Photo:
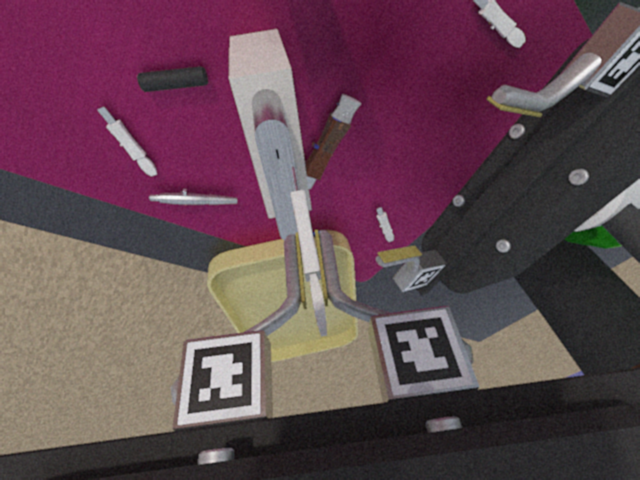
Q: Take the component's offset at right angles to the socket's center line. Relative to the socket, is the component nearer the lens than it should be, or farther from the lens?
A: Nearer
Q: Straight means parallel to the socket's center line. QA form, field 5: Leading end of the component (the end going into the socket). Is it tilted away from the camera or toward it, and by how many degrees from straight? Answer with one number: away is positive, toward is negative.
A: -20°
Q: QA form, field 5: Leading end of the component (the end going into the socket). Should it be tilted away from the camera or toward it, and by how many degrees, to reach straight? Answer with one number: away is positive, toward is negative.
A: 20°
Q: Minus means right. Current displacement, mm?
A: -4.1 mm
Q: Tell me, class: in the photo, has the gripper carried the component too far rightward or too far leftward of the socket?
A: It has carried it too far rightward.
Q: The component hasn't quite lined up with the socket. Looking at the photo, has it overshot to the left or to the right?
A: It has overshot to the right.
